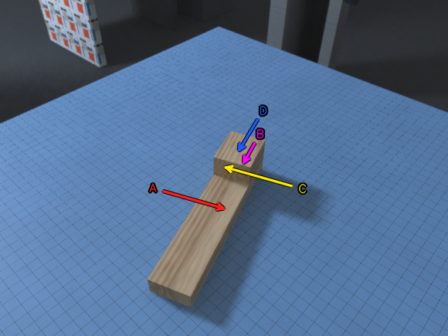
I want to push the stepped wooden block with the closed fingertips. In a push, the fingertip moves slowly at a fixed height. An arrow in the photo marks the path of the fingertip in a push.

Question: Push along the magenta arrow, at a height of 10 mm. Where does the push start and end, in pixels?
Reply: From [254, 143] to [243, 162]

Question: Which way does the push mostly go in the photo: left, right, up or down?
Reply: down

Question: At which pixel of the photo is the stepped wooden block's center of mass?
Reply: [220, 199]

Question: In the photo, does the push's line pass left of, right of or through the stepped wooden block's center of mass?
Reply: Through it

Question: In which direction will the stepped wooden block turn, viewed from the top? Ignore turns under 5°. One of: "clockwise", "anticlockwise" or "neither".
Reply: neither
